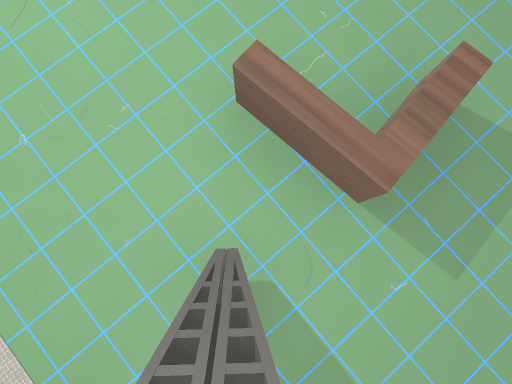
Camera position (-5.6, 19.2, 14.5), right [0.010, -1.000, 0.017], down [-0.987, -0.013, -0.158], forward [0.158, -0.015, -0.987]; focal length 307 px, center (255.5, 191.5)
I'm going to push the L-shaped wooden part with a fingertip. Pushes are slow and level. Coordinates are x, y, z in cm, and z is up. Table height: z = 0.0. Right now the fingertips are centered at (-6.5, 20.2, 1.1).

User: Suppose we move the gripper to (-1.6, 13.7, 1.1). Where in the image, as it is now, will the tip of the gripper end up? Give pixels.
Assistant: (372, 152)

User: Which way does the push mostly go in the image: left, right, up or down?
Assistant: right

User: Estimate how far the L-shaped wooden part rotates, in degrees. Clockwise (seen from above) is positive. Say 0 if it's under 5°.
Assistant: -25
